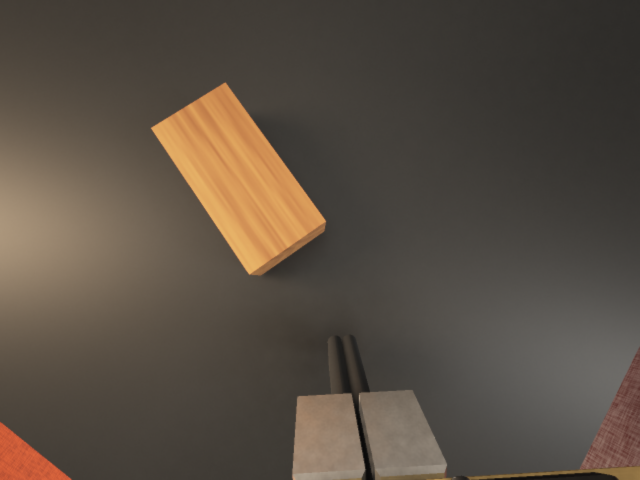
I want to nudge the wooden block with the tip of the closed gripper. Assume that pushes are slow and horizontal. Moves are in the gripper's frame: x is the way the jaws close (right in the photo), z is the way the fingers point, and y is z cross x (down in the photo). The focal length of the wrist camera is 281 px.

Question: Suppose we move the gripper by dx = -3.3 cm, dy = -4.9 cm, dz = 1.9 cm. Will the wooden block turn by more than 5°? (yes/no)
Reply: no
